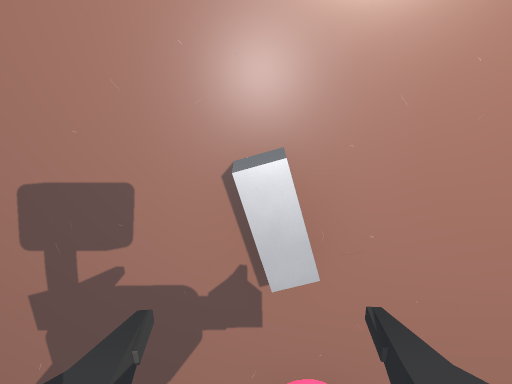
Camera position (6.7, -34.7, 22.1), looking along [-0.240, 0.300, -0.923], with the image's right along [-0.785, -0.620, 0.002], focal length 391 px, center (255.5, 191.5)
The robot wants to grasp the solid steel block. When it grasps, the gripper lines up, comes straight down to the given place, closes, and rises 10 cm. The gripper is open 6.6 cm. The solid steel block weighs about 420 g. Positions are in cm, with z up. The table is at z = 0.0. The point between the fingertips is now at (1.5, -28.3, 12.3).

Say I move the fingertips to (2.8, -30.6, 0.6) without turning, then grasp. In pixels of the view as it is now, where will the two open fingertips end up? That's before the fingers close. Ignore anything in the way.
(206, 138) and (323, 136)

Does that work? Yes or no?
No
